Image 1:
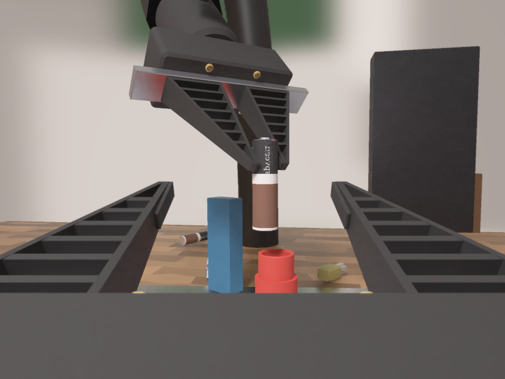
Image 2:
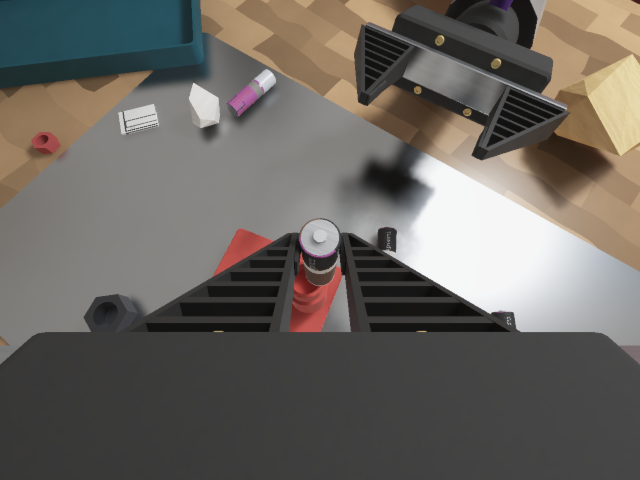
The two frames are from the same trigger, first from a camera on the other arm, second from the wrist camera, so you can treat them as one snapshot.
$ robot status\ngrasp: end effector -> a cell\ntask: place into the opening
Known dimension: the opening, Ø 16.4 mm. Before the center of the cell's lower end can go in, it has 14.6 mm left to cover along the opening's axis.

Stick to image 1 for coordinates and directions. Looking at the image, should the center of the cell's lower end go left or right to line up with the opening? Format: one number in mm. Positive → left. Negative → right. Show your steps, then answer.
Tip at (265, 229), opening at (276, 252)
Gap along the axis ≈ 14.6 mm
Pushed straight in, it lands at (265, 254)
Its miss has a component of 10.9 px left
Scale that way ≈ 1.74 px/mm
Offset = 10.9 / 1.74 = 6.3 mm
So: -6.3
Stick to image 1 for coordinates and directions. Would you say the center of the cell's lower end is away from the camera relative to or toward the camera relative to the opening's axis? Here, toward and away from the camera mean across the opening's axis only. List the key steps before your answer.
Image 1: tip at (265, 229), opening at (276, 252)
Image 2: tip at (319, 271), opening at (305, 278)
Let g be the gap along the axis, d the offset away from image 1's camera, and s the offset to the right in image 1
s ≈ -6.3 mm
In image 1 it looks 13.1 mm out along the axis: 0.97 g + 0.24 d = 13.1
In image 2 it looks 1.7 mm out along the axis: 0.22 g - 0.68 d + 0.71 s = 1.7
Solving: g = 14.6 mm, d = -4.4 mm
So: Toward
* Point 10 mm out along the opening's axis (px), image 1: (276, 235)
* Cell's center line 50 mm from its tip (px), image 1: (264, 140)
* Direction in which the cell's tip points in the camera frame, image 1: [0.01, 1.00, 0.07]
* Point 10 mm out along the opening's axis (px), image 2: (304, 274)
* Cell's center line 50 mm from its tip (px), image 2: (319, 237)
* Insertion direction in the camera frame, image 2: [0.00, 0.33, 0.95]
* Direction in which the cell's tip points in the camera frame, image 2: [0.00, 0.33, 0.95]
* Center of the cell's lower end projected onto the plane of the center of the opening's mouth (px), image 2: (319, 278)
